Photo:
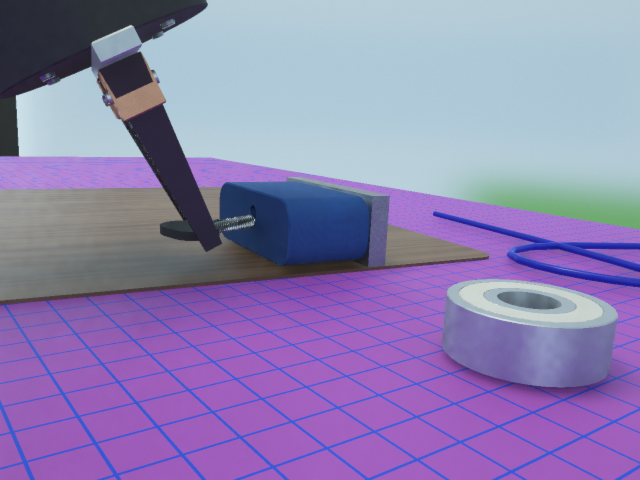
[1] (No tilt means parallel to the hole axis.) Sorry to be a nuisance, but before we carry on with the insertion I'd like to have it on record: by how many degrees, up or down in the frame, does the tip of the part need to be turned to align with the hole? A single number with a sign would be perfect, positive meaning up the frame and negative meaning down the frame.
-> -4°
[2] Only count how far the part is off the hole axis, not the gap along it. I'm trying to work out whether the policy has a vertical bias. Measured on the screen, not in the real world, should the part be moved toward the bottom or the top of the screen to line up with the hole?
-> Top
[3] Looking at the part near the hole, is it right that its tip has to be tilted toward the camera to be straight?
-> Yes
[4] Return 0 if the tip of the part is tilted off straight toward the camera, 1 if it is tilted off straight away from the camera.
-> 1
